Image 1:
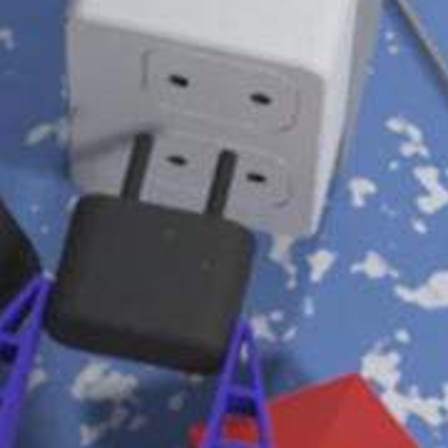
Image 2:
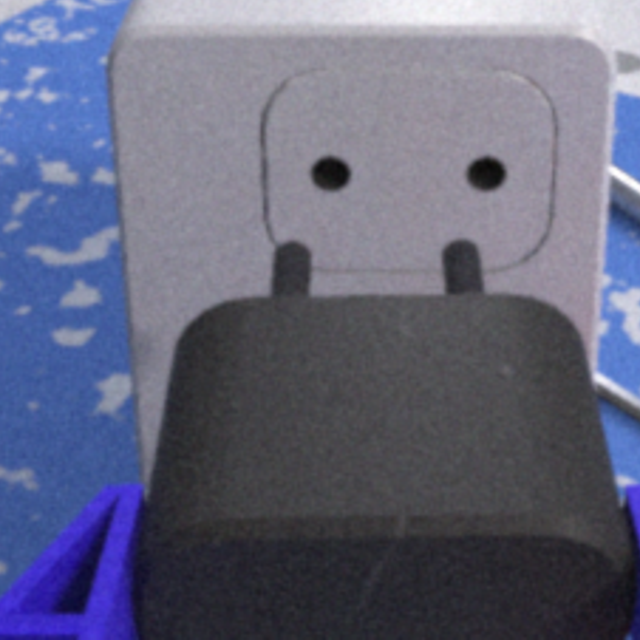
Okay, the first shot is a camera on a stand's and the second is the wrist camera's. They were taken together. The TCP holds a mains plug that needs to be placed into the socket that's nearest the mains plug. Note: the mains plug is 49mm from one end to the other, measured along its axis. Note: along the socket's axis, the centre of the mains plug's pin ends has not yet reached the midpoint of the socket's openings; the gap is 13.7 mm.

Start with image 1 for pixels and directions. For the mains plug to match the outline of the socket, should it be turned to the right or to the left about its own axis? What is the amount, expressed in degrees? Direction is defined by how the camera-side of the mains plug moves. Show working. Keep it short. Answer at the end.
Across its tip, its midline runs from x=136, y=134 to x=238, y=154
Matched to the socket, that would run from x=136, y=134 to x=238, y=154
So it's rolled about 0°
Answer: 0 deg
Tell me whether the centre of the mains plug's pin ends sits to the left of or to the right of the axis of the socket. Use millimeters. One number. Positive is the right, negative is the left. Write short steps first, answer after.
Tip at x=187, y=144, socket at x=219, y=90
Gap along the axis ≈ 13.7 mm
Pushed straight in, it lands at x=202, y=91
Its miss has a component of 15.6 px to the left
Scale that way ≈ 4.45 px/mm
Offset = 15.6 / 4.45 = 3.5 mm
Answer: -3.5
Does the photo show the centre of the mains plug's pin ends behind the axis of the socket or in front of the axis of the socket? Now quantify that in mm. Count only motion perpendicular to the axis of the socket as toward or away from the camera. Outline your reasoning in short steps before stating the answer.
Image 1: tip at x=187, y=144, socket at x=219, y=90
Image 2: tip at x=376, y=253, socket at x=408, y=174
Let g be the gap along the axis, d the offset away from image 1's camera, and s the offset to the right in image 1
s ≈ -3.5 mm
In image 1 it looks 13.4 mm out along the axis: 0.89 g + 0.47 d = 13.4
In image 2 it looks 8.8 mm out along the axis: 0.5 g + 0.85 d + 0.13 s = 8.8
Solving: g = 13.5 mm, d = 2.9 mm
Answer: behind, 2.9 mm
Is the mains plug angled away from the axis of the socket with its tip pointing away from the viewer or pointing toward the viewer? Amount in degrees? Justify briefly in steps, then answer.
If it were straight, the mains plug would be seen about 63° from end-on
It's seen about 66° from end-on
Its tail end leans 66 - 63 = 3° away from the viewer, so its tip points toward the viewer
Answer: toward, 3 deg
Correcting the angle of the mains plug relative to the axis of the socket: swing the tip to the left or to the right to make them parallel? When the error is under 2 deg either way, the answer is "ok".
ok
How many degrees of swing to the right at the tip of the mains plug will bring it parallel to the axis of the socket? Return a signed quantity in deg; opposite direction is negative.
+1
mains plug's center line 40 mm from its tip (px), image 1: x=143, y=310
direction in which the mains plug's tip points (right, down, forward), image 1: [0.18, -0.81, 0.55]
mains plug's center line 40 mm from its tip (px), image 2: x=383, y=532
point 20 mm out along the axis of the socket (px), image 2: x=411, y=267
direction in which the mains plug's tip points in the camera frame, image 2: [-0.02, -0.41, 0.91]
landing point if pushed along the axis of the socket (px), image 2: x=377, y=190
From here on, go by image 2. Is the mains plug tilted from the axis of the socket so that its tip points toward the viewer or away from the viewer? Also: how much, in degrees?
toward, 3 deg
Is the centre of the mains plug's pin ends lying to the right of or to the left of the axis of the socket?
left
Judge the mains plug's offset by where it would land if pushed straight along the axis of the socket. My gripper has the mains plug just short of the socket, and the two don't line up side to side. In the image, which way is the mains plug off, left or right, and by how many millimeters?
Left, 3.8 mm
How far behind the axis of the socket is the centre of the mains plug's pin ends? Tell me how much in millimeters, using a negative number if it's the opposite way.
+2.2
